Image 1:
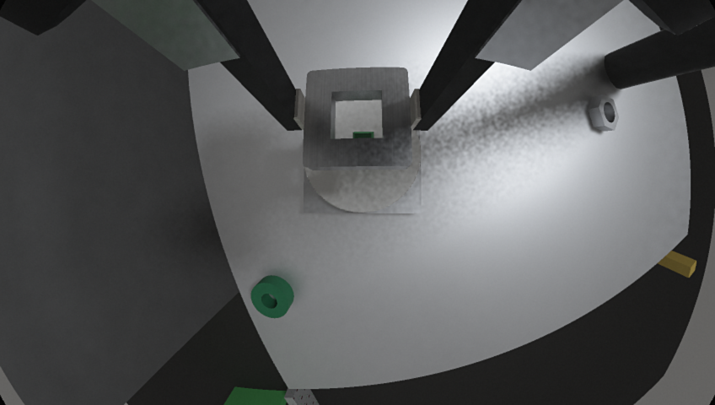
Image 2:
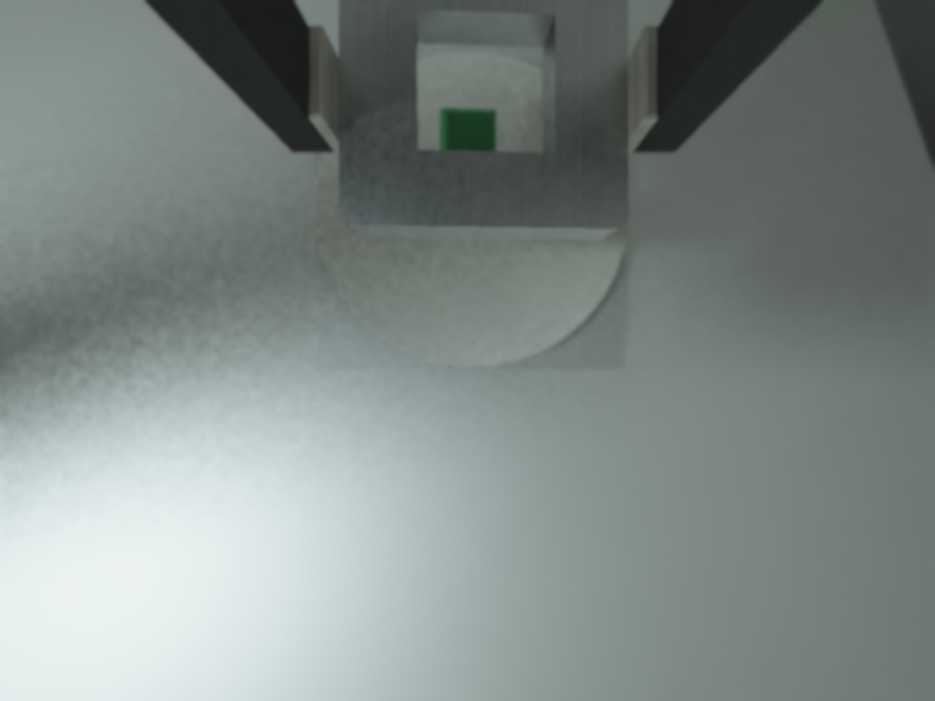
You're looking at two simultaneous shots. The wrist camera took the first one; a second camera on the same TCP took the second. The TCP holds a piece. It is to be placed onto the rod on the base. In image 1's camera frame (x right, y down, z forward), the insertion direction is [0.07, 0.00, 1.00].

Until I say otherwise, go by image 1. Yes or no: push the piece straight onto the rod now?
Yes. It's lined up and straight, so guide it straight on.
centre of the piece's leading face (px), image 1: (358, 121)
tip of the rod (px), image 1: (363, 141)
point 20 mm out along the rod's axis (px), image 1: (361, 132)
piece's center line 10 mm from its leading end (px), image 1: (357, 115)
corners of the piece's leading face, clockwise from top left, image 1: (312, 81), (405, 78), (408, 169), (309, 170)
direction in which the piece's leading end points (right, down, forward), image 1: [0.07, 0.00, 1.00]
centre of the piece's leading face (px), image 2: (480, 108)
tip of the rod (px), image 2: (468, 134)
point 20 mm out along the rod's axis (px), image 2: (473, 101)
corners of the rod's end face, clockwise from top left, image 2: (446, 111), (490, 113), (490, 156), (446, 155)
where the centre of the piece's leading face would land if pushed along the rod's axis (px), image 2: (472, 150)
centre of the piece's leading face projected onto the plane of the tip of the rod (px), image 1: (361, 135)
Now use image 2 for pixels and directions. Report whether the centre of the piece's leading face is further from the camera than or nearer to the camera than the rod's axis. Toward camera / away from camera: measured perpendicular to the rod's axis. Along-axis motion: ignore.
nearer
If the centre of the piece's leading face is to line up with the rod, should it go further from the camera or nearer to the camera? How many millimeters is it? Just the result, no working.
further, 3.5 mm
